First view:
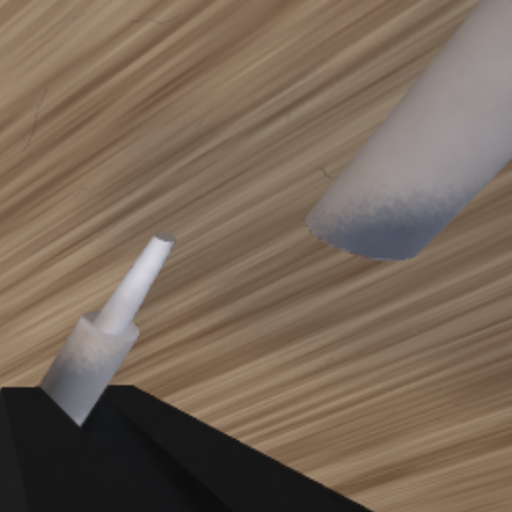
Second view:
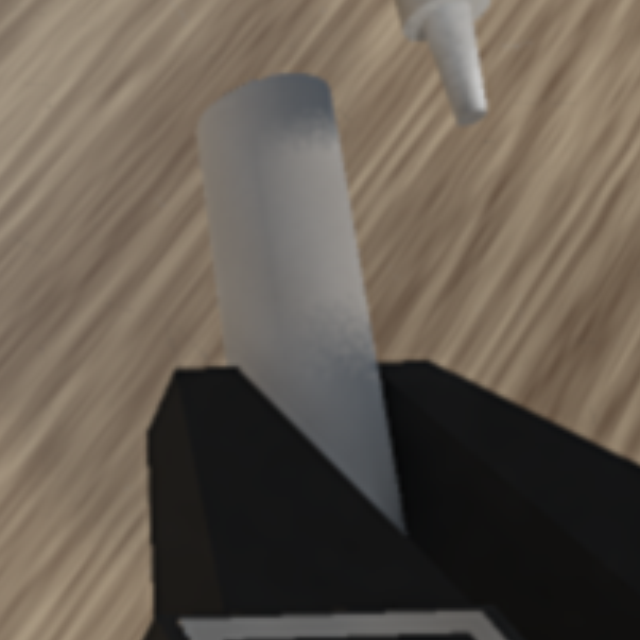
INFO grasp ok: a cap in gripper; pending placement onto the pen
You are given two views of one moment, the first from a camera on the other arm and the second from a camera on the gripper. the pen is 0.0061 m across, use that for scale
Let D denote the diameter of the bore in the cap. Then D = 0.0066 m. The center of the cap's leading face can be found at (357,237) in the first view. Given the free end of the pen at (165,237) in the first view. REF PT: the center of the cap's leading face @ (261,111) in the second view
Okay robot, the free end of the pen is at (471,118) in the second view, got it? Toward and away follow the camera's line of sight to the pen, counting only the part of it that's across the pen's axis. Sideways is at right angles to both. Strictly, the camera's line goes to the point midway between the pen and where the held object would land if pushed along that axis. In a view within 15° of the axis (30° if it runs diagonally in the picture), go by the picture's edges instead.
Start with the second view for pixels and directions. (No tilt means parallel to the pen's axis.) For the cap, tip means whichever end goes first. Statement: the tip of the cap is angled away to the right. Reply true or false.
true
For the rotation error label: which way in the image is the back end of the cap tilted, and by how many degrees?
Left, 2°
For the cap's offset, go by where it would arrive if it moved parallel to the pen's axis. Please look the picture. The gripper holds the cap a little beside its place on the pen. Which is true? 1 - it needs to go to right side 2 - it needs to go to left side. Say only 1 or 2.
1
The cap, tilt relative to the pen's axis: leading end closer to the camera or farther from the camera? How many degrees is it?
1 degree farther
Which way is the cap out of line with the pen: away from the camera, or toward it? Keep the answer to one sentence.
It is out of line toward the camera.
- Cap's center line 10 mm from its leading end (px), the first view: (463,119)
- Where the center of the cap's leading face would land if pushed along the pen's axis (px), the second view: (260,107)
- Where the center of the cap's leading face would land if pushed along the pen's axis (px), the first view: (355,240)
